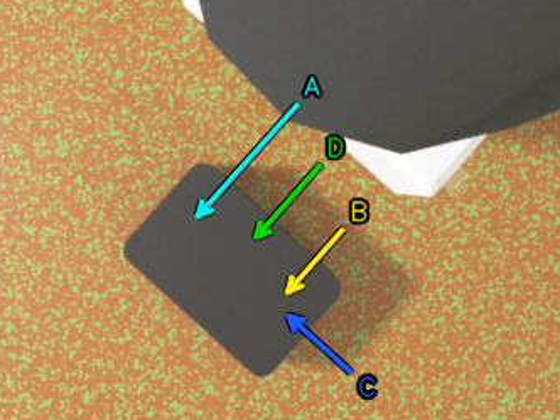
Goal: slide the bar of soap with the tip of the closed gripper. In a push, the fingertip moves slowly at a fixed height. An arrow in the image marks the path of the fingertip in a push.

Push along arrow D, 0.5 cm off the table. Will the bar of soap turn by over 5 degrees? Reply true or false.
false
